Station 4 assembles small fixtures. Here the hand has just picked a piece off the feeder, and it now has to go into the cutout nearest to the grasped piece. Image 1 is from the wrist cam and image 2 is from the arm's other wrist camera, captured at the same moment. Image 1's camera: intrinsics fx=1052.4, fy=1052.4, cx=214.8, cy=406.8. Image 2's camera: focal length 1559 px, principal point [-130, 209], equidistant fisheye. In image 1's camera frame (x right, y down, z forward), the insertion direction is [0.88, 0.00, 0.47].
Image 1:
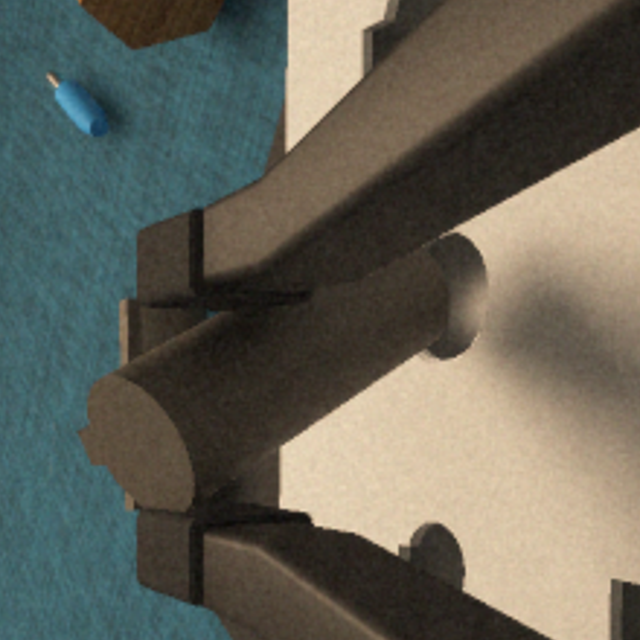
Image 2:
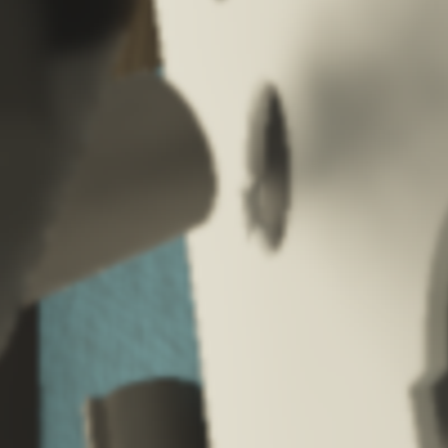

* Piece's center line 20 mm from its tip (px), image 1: [303, 346]
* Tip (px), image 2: [166, 150]
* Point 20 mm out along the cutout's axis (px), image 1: [331, 289]
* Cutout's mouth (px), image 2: [266, 166]
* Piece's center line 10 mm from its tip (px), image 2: [91, 181]
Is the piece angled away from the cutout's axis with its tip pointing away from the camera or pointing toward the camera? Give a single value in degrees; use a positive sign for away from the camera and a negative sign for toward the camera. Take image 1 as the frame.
14
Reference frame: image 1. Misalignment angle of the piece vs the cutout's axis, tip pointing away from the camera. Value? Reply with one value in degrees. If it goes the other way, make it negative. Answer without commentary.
14
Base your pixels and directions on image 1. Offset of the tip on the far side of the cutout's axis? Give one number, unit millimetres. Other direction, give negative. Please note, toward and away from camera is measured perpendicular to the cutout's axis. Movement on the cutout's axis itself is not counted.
-5.1
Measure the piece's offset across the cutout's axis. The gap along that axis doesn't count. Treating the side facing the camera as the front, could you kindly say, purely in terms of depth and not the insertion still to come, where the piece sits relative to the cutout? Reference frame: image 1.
In front of it
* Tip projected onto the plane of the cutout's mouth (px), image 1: [463, 295]
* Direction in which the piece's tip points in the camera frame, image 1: [0.70, -0.43, 0.57]
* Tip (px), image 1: [395, 290]
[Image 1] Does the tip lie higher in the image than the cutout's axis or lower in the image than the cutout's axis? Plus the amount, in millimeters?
0.4 mm higher
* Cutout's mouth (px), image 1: [440, 296]
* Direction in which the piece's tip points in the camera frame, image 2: [0.87, -0.34, 0.34]
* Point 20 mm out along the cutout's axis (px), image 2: [93, 172]
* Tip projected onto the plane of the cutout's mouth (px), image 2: [276, 147]
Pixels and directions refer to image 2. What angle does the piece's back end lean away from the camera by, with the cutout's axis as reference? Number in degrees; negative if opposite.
-22
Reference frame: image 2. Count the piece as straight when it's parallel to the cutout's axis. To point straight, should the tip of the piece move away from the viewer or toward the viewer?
toward
